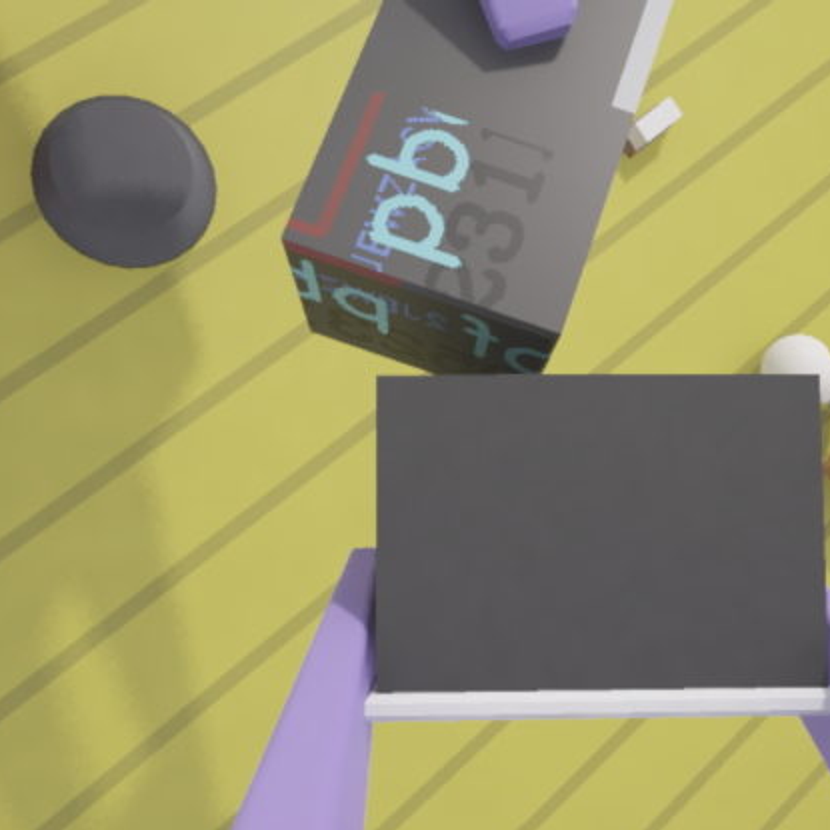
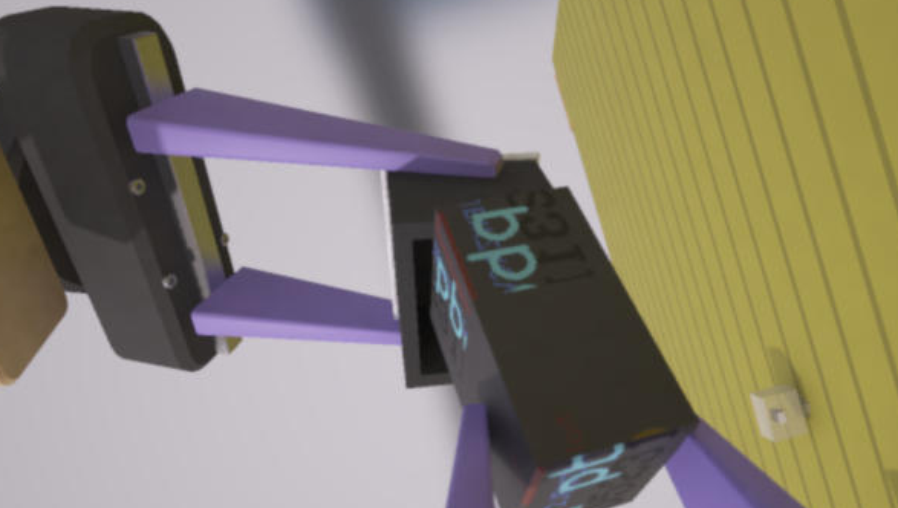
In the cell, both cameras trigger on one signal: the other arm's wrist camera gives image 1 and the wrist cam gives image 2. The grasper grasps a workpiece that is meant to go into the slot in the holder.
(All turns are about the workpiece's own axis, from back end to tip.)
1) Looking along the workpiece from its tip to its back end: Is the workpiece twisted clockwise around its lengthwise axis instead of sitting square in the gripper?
No
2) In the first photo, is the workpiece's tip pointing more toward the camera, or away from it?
Toward
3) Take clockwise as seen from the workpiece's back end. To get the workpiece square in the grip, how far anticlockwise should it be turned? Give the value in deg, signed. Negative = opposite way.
6
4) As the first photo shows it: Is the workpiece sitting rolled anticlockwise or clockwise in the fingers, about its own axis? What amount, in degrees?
Anticlockwise, 6°
